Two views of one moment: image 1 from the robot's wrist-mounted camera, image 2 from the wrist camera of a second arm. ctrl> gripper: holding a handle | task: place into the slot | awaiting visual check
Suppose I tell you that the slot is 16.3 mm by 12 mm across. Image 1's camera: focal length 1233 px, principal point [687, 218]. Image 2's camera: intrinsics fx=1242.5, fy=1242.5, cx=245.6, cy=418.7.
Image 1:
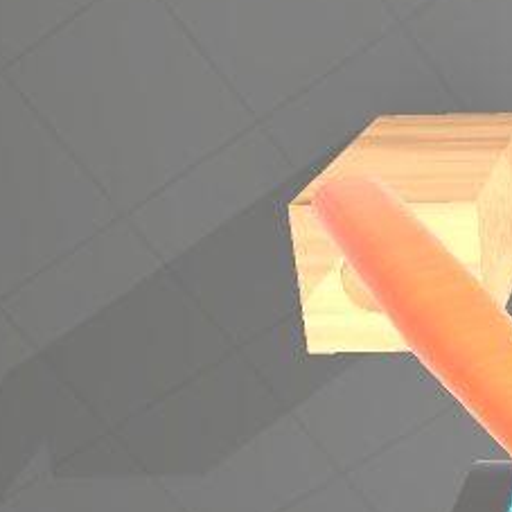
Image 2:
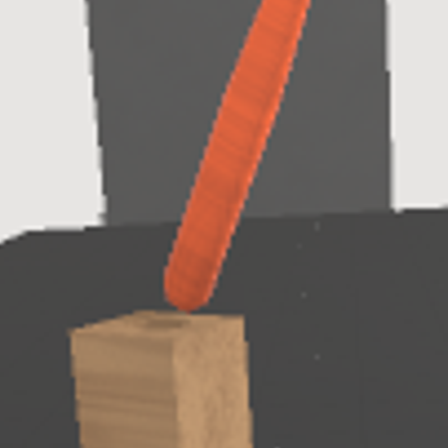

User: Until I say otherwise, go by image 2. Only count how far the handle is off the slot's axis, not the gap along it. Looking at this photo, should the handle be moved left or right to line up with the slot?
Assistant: It should be moved left.
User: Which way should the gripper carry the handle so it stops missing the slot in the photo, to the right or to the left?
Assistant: It should carry it to the left.
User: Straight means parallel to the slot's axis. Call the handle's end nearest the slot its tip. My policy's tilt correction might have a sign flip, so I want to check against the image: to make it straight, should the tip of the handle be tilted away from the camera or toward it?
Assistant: The tip should be tilted toward the camera.
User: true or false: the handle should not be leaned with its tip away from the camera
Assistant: true
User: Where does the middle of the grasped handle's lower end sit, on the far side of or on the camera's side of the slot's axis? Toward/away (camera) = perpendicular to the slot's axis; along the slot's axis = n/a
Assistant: far side
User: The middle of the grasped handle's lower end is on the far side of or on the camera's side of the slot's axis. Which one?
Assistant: far side
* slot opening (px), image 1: [390, 279]
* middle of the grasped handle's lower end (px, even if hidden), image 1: [345, 194]
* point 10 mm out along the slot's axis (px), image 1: [374, 303]
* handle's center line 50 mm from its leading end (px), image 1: [445, 313]
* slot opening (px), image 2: [156, 324]
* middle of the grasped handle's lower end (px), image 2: [180, 303]
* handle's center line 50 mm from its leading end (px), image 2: [247, 112]
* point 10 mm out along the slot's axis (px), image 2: [153, 280]
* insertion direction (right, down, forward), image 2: [0.06, 0.96, 0.26]
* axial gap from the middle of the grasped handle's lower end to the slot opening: 2 mm
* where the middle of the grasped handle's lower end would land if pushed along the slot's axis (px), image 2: [181, 311]
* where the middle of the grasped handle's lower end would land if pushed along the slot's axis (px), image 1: [348, 191]
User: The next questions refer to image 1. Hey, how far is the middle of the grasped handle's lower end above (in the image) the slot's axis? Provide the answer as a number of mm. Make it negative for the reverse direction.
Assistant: 15
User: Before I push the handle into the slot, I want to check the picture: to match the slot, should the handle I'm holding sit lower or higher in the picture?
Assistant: lower
